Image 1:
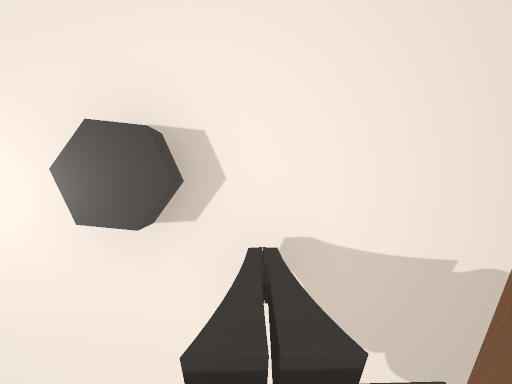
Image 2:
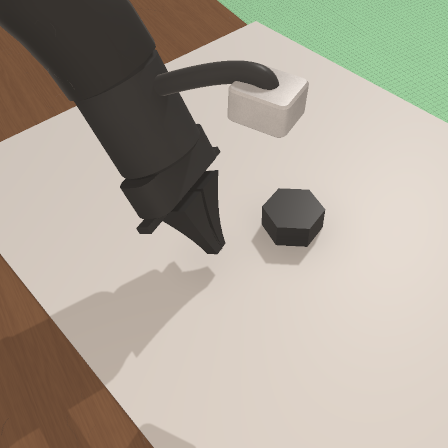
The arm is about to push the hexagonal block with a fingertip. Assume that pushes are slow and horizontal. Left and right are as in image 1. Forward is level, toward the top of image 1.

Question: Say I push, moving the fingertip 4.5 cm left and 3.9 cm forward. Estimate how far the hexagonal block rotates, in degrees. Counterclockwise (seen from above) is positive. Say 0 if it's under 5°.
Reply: 16
